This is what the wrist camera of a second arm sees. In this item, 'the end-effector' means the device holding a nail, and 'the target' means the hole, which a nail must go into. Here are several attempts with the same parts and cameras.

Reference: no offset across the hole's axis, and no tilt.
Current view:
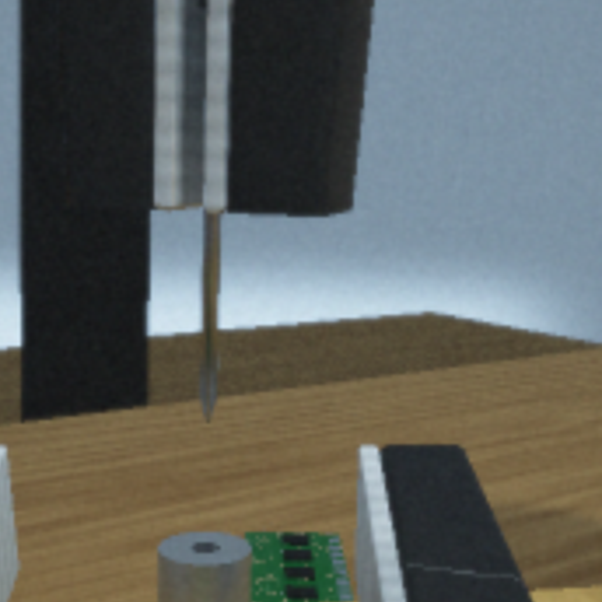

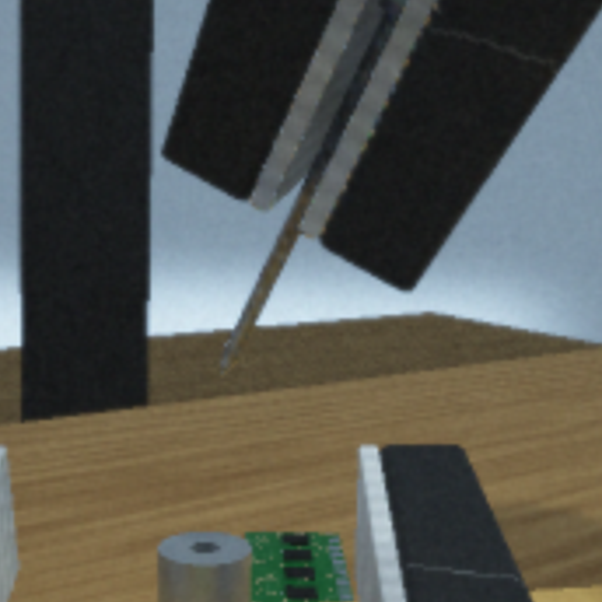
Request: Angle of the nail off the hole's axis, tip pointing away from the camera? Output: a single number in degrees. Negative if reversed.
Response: 25

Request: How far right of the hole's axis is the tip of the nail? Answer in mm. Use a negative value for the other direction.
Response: 1.3

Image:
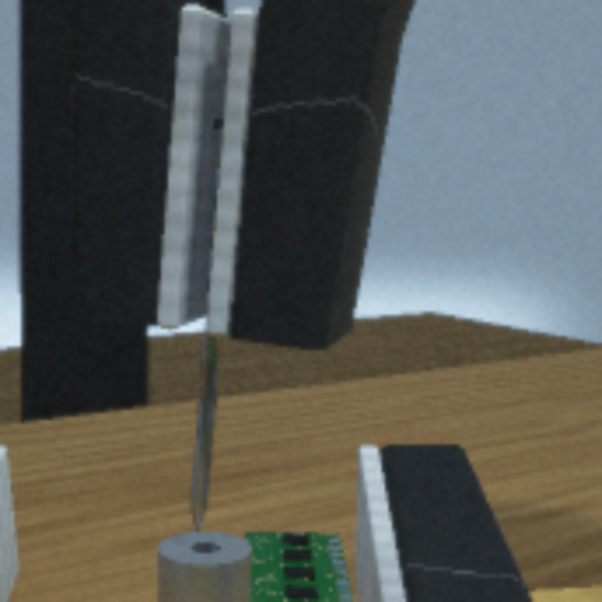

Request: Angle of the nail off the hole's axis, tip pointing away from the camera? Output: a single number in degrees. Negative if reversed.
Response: 1

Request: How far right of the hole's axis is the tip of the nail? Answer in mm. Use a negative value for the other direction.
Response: -0.9

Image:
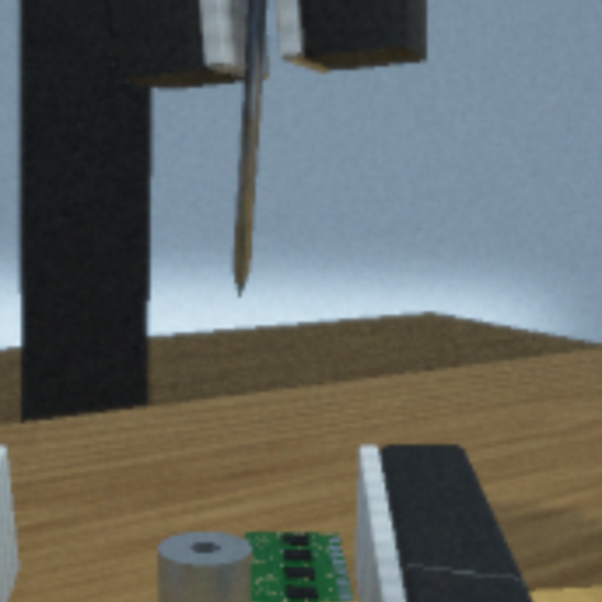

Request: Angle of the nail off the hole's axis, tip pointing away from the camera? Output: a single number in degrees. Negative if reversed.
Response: 1

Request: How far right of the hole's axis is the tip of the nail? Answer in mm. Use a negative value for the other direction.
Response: 2.9

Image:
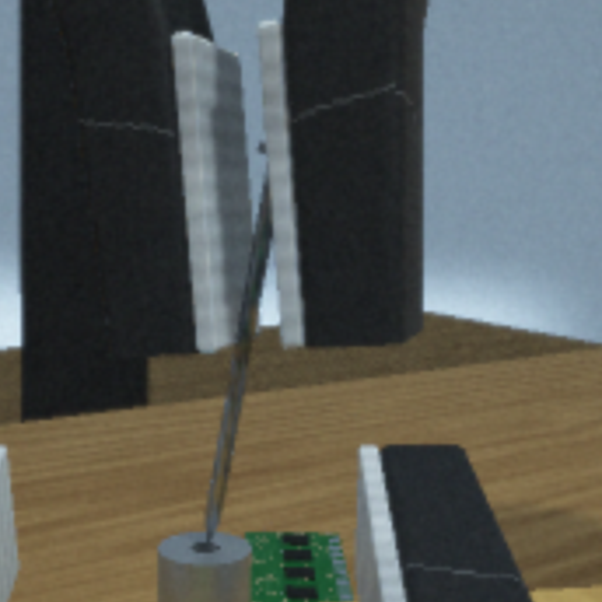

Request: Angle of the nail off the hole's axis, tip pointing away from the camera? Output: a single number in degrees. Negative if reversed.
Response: 6

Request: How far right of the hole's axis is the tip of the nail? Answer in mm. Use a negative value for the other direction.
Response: 0.4

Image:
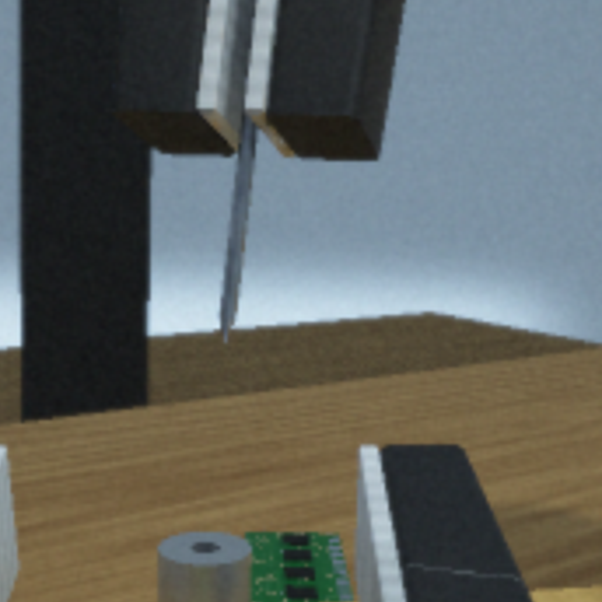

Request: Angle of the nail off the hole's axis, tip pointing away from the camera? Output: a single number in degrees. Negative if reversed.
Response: -16

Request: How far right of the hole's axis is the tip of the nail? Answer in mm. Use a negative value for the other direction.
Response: 1.6

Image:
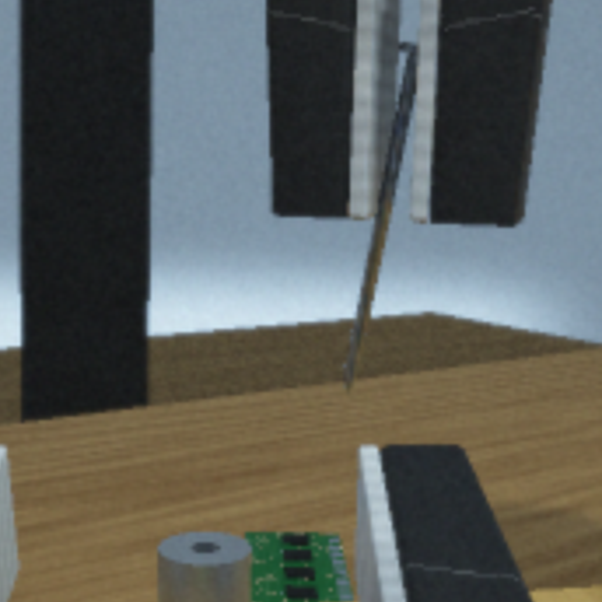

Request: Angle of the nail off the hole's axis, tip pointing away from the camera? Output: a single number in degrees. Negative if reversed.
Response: 3

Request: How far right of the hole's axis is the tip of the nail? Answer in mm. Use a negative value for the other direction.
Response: 15.4

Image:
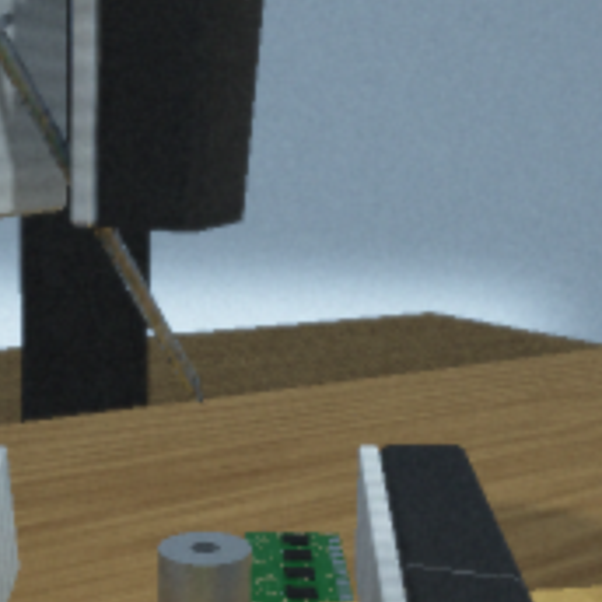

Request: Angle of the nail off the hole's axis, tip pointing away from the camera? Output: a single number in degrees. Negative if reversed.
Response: 18

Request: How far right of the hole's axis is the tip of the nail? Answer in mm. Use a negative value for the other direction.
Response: -0.5
